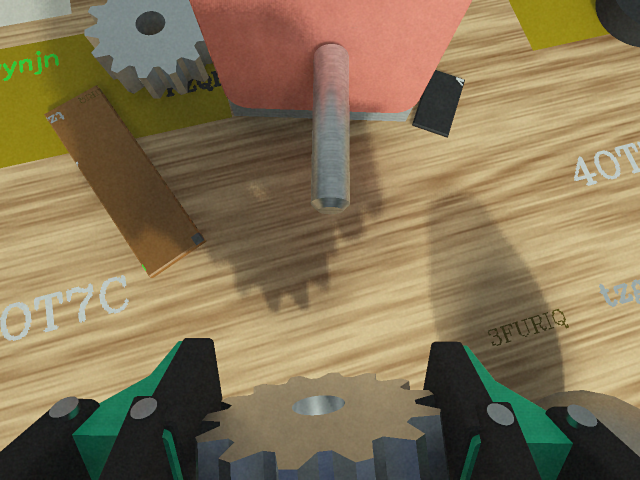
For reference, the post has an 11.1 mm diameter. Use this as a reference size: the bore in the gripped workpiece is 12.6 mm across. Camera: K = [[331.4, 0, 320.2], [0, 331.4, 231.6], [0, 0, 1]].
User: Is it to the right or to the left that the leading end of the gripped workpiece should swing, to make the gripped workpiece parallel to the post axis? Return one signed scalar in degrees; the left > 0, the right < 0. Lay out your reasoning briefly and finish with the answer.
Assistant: Leading end at x=318, y=404
10 mm back along its center line: x=322, y=450
If it were straight, that would be at x=317, y=452
The difference has a component of 4.2 px to the right
At about 4.33 px/mm, that's 4.2 / 4.33 = 1.0 mm
Its back end leans asin(1.0 / 10) = 6° that way, so its leading end points to the left
Final answer: -6

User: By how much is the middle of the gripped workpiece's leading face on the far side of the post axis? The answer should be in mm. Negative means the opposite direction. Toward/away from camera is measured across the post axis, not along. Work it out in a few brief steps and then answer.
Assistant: Leading end at x=318, y=404, post at x=330, y=210
Gap along the axis ≈ 49.0 mm
Pushed straight on, it lands at x=321, y=206
Its miss has a component of 3.7 px nearer to the camera
Scale that way ≈ 1.08 px/mm
Offset = 3.7 / 1.08 = 3.4 mm
Final answer: -3.4

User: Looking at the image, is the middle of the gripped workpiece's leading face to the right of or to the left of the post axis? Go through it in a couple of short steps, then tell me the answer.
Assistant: Leading end at x=318, y=404, post at x=330, y=210
Gap along the axis ≈ 49.0 mm
Pushed straight on, it lands at x=321, y=206
Its miss has a component of 9.1 px to the left
Scale that way ≈ 3.63 px/mm
Offset = 9.1 / 3.63 = 2.5 mm
Final answer: left

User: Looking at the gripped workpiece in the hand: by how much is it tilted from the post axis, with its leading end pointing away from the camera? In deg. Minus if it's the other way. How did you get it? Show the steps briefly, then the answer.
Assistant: Leading end at x=318, y=404
10 mm back along its center line: x=322, y=450
If it were straight, that would be at x=317, y=452
The difference has a component of 1.4 px further from the camera
At about 1.79 px/mm, that's 1.4 / 1.79 = 0.8 mm
Its back end leans asin(0.8 / 10) = 5° that way, so its leading end points nearer to the camera
Final answer: -5
